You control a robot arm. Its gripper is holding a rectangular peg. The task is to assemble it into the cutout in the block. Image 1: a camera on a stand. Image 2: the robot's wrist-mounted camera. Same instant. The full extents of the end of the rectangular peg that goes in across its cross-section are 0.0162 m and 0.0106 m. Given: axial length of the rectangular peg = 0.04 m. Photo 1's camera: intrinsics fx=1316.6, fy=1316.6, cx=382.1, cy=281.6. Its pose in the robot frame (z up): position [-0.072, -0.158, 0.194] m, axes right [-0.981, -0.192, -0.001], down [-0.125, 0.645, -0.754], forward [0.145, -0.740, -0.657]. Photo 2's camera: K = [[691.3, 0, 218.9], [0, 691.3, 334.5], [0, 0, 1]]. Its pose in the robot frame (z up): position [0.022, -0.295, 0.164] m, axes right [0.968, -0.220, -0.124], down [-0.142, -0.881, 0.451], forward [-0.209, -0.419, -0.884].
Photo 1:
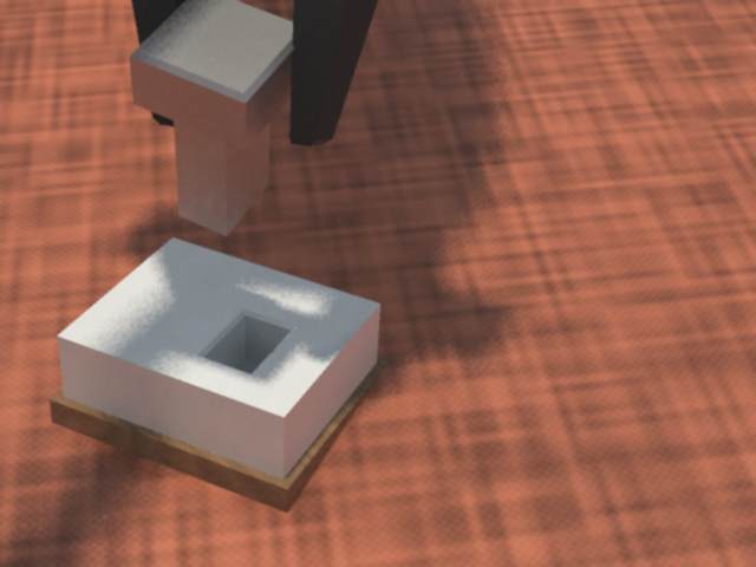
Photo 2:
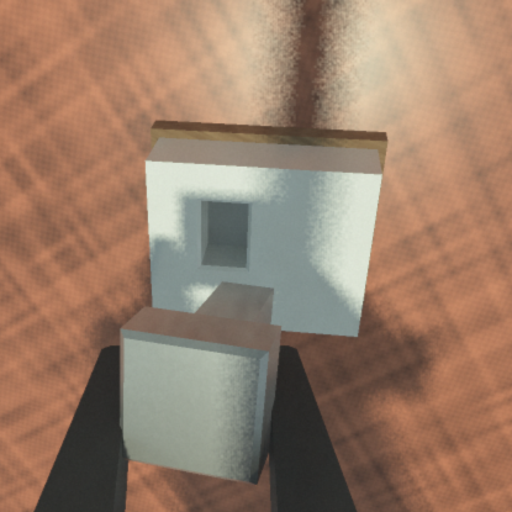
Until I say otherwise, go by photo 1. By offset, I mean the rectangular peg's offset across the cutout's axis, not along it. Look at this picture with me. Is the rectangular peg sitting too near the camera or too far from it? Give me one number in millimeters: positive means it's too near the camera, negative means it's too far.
-8 mm
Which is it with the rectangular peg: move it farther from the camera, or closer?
Move it closer to the camera, 8 mm.
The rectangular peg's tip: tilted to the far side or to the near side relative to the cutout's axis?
Far side
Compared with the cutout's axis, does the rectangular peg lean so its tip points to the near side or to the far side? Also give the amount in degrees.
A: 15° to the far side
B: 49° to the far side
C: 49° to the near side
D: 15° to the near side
A
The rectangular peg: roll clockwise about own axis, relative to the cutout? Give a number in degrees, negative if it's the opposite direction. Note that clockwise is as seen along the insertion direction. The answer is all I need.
0
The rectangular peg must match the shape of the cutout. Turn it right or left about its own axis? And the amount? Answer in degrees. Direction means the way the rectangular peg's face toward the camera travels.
0°
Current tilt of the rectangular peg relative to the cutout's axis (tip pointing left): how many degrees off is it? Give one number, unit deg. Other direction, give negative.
0
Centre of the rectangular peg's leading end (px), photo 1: (224, 199)
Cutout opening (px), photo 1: (248, 340)
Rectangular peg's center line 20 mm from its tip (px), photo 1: (223, 123)
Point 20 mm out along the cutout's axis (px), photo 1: (247, 258)
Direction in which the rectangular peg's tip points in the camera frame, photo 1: [-0.08, 0.65, 0.76]
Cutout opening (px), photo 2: (223, 236)
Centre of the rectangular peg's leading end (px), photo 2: (245, 322)
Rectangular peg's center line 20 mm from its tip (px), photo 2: (220, 360)
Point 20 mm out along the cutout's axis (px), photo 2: (212, 279)
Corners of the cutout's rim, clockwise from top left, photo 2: (200, 202), (248, 205), (245, 269), (200, 266)
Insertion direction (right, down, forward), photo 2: [0.13, -0.56, 0.82]
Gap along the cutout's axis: 28 mm
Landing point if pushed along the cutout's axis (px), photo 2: (256, 257)
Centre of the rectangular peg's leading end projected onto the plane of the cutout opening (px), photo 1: (226, 317)
